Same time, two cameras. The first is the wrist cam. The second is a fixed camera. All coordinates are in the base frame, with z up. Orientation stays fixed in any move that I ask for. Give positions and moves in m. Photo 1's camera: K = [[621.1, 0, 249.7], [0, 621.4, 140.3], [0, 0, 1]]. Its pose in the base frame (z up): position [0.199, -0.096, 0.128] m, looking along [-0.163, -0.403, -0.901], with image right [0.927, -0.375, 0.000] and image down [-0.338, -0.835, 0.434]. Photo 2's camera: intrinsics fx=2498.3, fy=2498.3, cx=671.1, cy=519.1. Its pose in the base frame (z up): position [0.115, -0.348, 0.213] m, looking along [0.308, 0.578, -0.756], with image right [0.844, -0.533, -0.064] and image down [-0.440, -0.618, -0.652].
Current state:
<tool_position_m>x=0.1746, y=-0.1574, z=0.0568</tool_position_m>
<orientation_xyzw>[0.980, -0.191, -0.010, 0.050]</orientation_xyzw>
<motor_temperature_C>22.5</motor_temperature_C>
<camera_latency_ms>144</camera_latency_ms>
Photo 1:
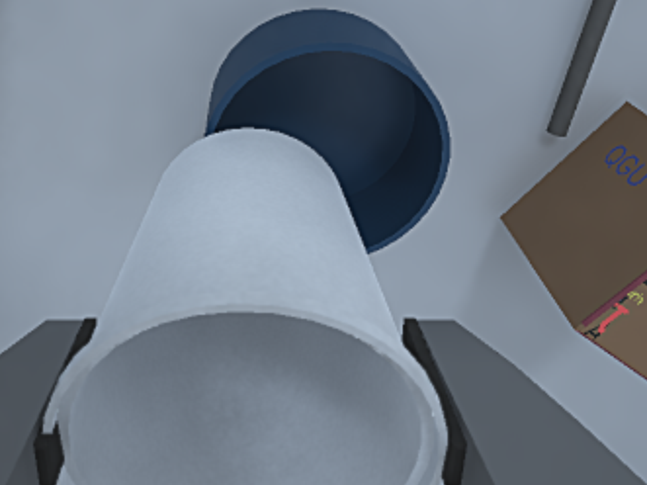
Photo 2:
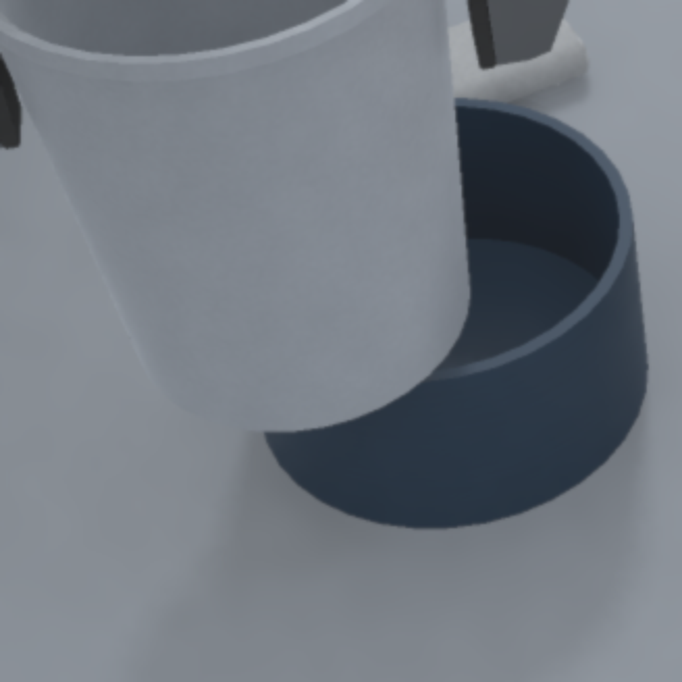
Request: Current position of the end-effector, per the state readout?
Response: x=0.1746, y=-0.1574, z=0.0568
